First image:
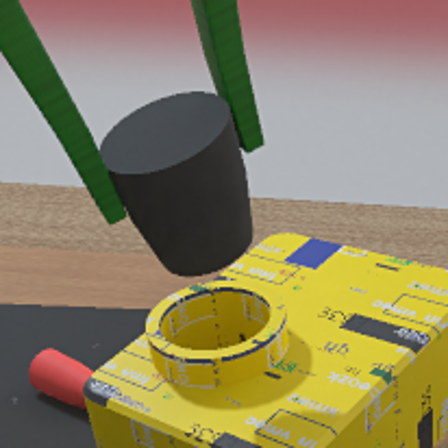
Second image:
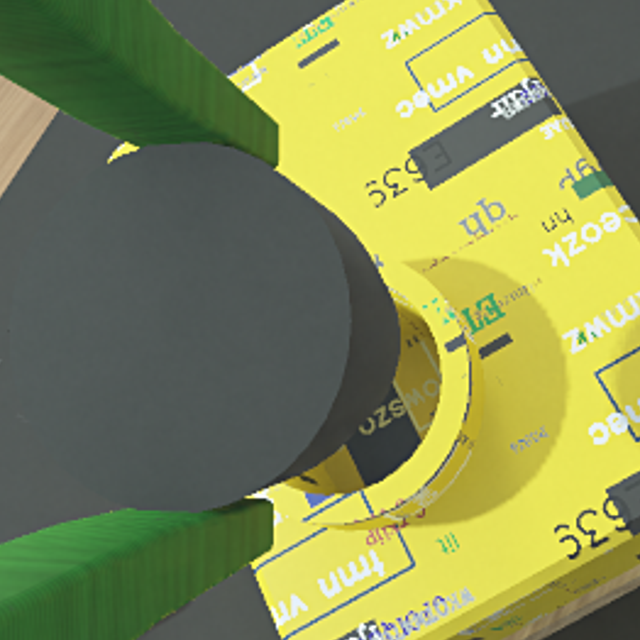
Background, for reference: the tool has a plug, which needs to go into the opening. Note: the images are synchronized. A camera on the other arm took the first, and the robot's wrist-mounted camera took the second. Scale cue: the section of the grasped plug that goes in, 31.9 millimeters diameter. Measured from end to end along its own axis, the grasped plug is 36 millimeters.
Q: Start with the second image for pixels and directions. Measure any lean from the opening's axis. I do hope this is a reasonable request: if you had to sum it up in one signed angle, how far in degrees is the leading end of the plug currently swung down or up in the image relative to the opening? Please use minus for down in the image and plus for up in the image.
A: +12°
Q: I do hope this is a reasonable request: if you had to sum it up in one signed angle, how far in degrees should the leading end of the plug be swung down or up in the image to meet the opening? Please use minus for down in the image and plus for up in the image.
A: -12°
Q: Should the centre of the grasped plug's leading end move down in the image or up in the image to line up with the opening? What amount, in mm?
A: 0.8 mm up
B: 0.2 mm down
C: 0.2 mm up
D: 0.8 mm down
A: A
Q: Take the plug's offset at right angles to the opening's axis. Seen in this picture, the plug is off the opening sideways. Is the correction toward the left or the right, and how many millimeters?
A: Toward the left, 4.9 mm
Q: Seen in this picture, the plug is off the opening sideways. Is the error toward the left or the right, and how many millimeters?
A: Toward the right, 4.9 mm
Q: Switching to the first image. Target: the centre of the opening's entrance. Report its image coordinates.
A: (214, 317)
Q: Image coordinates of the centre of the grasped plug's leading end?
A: (206, 244)
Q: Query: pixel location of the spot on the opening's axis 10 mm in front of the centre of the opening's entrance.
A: (209, 288)
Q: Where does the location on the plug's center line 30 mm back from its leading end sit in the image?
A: (170, 151)
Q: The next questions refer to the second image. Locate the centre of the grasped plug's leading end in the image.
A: (298, 340)
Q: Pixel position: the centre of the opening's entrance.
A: (334, 382)
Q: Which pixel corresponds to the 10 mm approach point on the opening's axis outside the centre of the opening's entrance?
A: (309, 367)
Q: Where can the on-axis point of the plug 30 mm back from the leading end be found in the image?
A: (198, 327)
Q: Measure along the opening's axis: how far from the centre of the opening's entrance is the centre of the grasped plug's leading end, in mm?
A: 26.4 mm
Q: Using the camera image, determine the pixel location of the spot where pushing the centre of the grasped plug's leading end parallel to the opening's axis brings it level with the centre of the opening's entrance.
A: (366, 385)
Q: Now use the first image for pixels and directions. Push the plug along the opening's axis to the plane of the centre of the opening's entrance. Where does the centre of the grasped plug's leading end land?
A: (219, 326)
